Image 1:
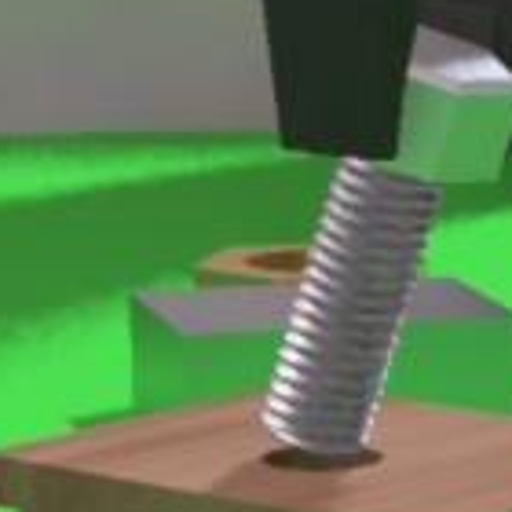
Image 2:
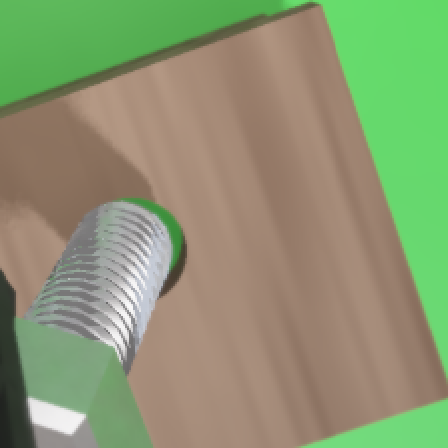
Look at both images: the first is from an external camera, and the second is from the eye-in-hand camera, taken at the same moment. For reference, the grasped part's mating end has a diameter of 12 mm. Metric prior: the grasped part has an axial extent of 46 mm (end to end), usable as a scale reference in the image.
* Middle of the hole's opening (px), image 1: (321, 457)
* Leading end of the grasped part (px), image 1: (311, 435)
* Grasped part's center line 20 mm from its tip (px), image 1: (362, 269)
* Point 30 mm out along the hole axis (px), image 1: (316, 187)
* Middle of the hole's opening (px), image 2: (131, 252)
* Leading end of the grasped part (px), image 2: (124, 244)
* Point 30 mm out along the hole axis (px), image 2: (150, 346)
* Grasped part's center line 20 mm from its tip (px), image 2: (81, 333)
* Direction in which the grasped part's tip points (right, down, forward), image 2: [0.29, -0.28, 0.92]
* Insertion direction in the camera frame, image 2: [0.02, -0.10, 0.99]
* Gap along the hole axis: 2.9 mm
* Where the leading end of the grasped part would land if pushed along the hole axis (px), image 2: (123, 237)
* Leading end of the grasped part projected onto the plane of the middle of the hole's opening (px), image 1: (311, 461)
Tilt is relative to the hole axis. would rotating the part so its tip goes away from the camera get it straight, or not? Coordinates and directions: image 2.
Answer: yes
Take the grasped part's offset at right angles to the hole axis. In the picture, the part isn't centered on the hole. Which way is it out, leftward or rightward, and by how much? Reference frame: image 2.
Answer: Leftward, 0.6 mm
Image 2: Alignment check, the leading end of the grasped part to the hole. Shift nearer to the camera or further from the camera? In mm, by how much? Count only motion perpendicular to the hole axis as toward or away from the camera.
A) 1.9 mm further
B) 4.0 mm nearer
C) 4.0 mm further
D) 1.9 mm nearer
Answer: A
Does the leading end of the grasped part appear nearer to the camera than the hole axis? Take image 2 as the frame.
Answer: Yes
